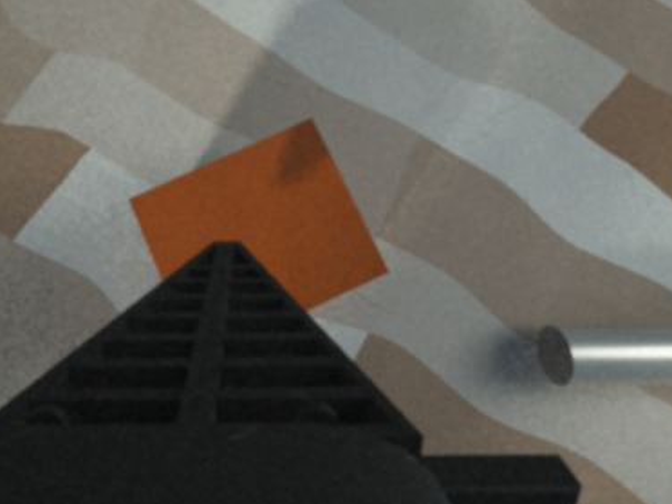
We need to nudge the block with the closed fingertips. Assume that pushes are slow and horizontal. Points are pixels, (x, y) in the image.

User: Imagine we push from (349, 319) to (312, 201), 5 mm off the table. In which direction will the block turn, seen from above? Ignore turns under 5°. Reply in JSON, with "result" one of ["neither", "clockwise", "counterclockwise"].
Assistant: {"result": "counterclockwise"}
